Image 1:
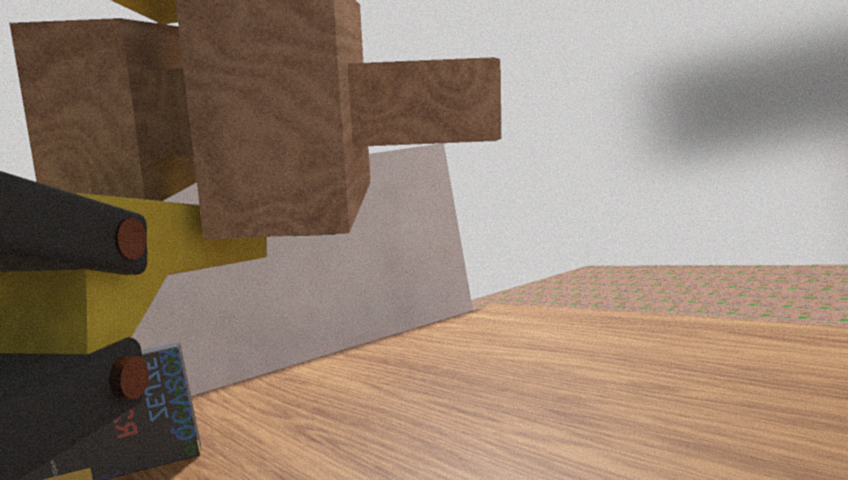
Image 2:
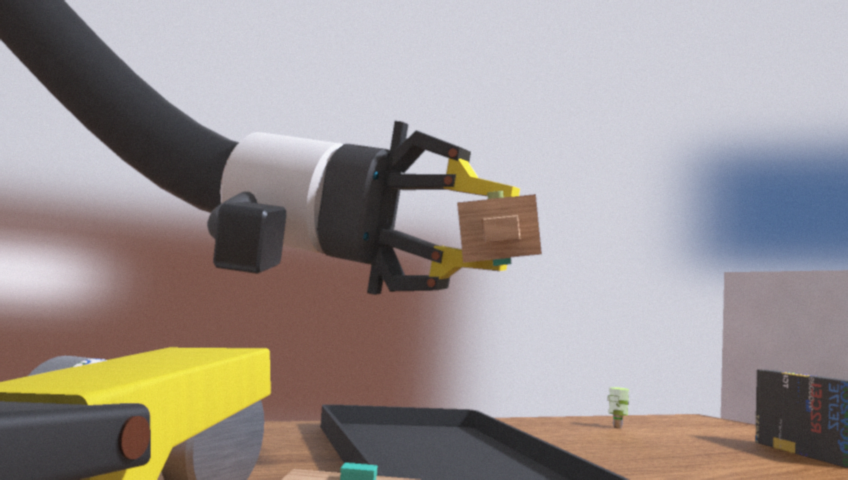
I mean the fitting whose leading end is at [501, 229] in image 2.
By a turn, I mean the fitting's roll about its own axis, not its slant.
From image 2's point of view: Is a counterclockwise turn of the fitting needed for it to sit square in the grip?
No

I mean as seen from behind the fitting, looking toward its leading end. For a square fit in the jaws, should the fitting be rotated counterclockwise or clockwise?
Counterclockwise

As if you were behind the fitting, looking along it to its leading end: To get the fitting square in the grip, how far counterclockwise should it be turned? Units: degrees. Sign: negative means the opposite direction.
+15

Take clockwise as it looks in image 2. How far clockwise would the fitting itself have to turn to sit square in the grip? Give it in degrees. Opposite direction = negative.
+15
